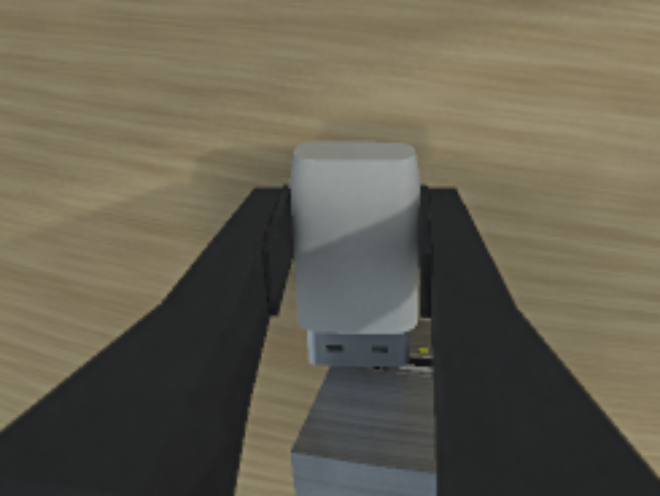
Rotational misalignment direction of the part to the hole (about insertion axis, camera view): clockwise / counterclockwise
counterclockwise
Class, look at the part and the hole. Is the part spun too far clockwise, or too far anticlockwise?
anticlockwise
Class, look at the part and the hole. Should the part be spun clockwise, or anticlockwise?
clockwise
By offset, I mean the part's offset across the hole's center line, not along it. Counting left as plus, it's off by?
13 mm
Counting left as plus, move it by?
-13 mm
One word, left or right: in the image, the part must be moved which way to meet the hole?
right
